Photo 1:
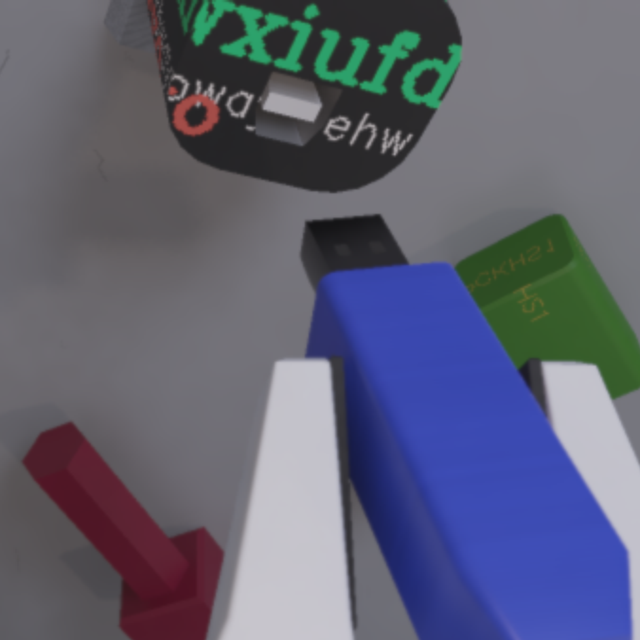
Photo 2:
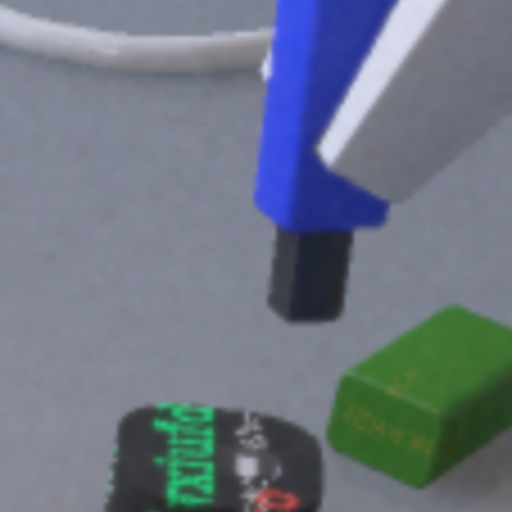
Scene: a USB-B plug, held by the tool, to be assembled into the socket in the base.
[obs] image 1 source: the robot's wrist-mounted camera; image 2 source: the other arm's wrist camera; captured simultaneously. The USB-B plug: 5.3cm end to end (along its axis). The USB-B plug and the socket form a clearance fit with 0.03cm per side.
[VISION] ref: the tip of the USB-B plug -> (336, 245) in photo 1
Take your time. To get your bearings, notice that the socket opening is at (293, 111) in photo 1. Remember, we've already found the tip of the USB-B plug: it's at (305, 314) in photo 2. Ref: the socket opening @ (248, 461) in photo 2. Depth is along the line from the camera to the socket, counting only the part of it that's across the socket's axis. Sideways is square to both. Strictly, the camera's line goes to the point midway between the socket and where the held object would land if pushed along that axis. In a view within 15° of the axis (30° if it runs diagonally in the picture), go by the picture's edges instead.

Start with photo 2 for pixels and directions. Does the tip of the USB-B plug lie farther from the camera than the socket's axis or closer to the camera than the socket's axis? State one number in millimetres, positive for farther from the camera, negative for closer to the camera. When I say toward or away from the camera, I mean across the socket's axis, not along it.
3.1
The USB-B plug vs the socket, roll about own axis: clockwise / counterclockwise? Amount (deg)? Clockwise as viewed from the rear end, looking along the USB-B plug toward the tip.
counterclockwise, 16.6°
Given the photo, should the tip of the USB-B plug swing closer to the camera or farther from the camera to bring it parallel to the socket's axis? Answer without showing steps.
farther
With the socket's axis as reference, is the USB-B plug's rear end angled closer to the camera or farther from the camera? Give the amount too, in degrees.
farther, 4.0°
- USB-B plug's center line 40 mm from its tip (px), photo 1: (487, 536)
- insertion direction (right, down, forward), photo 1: [-0.07, -0.75, 0.65]
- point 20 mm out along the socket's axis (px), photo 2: (280, 312)
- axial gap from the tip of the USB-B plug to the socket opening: 19.0 mm
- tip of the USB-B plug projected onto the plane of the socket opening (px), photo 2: (274, 455)
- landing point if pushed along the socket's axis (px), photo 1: (303, 141)
